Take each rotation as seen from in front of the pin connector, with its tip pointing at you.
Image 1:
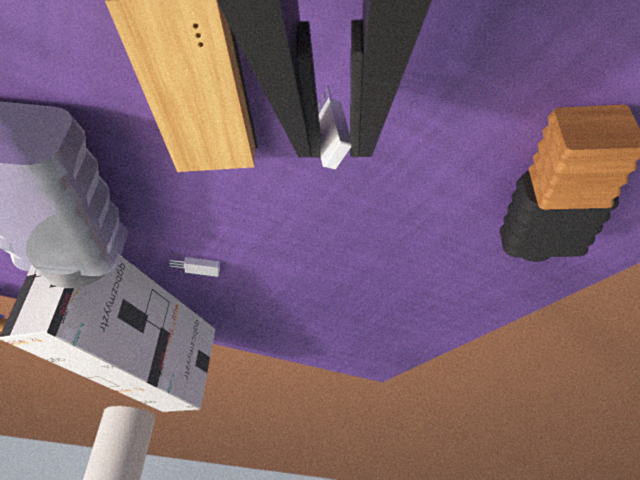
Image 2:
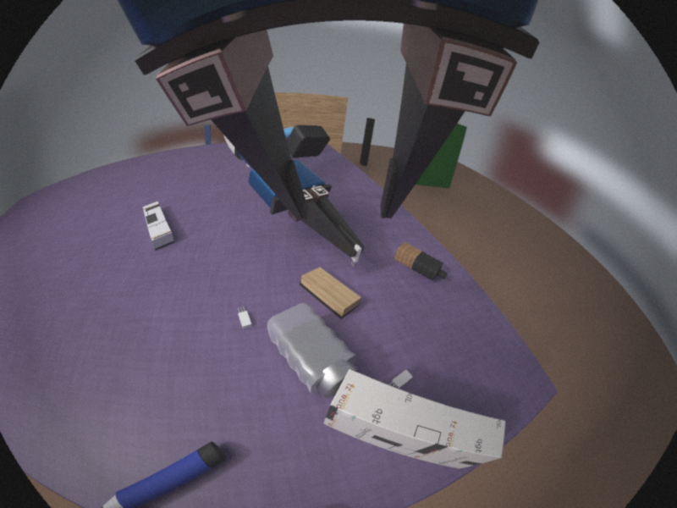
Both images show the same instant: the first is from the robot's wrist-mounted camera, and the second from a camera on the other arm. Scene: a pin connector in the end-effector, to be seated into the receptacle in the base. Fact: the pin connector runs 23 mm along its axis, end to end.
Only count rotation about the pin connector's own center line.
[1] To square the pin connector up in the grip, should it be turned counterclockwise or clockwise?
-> Clockwise
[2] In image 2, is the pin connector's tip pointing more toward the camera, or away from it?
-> Away
